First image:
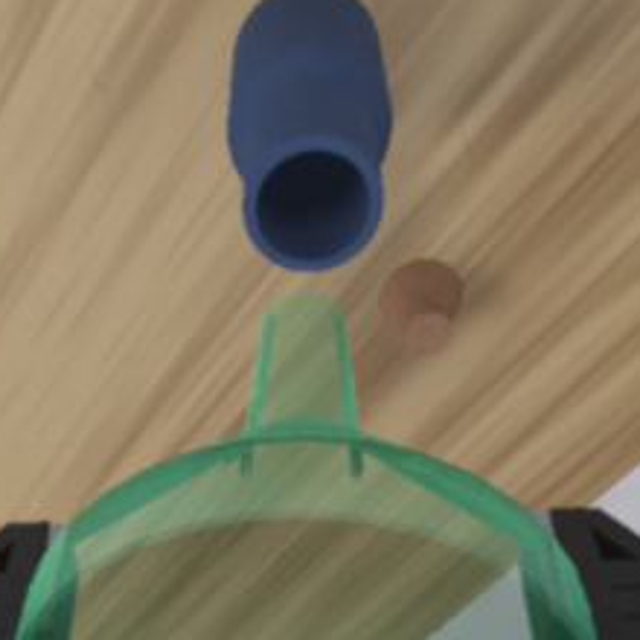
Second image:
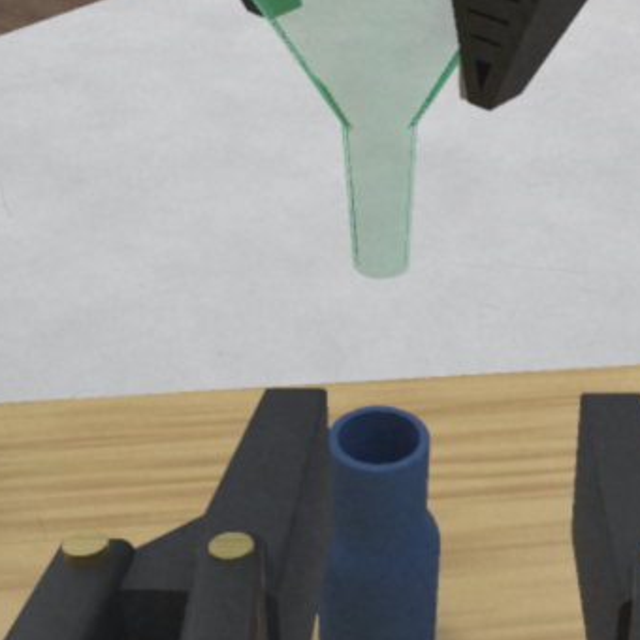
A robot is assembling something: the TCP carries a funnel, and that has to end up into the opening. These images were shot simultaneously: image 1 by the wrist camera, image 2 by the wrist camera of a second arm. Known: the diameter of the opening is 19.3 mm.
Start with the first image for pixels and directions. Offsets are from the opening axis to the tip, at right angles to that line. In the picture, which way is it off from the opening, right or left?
left
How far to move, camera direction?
2.5 mm away from the camera.
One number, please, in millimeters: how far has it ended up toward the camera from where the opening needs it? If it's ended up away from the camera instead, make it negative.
+2.5 mm
